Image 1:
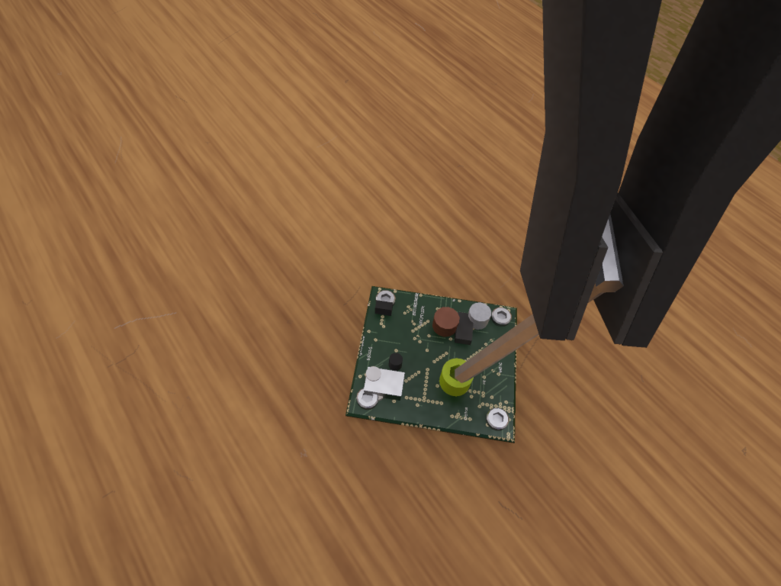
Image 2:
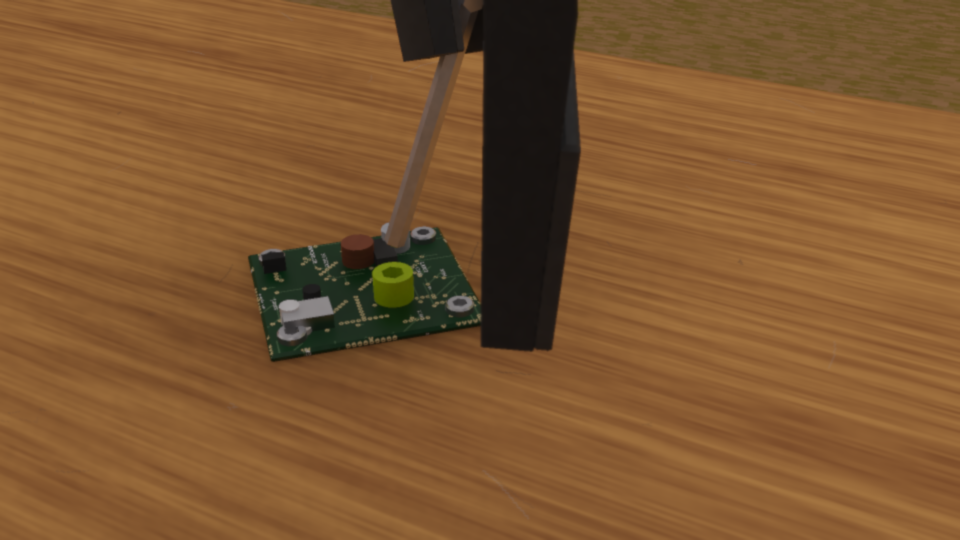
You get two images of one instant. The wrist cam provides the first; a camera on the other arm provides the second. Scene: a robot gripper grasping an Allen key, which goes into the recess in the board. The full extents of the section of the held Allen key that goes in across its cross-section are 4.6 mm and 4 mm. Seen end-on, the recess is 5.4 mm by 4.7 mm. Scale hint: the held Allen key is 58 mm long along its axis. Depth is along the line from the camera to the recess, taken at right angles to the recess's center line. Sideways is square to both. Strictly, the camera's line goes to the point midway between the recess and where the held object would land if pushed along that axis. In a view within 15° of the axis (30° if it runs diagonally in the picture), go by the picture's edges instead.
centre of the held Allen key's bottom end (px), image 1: (461, 375)
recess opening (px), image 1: (458, 372)
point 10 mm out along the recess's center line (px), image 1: (463, 357)
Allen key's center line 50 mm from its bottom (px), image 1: (586, 290)
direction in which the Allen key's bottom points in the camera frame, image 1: [-0.35, 0.45, 0.82]
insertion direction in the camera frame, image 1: [-0.04, 0.54, 0.84]
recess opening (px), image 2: (392, 272)
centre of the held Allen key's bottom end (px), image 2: (393, 243)
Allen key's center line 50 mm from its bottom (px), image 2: (461, 25)
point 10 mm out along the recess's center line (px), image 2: (390, 233)
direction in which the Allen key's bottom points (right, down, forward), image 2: [-0.30, 0.85, 0.43]
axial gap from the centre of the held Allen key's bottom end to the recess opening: 10.6 mm
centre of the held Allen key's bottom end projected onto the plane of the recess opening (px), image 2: (396, 285)
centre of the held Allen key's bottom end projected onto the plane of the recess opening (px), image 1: (455, 390)
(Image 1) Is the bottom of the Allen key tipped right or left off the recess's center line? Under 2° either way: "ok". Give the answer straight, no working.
left
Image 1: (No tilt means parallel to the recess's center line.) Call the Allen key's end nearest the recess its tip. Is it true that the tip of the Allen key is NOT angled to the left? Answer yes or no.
no
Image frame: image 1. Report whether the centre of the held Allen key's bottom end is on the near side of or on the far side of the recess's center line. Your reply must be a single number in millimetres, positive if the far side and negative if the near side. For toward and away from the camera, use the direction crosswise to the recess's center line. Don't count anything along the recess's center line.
-5.5
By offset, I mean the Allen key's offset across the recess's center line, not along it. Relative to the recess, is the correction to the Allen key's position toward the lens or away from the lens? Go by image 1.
Away from the lens
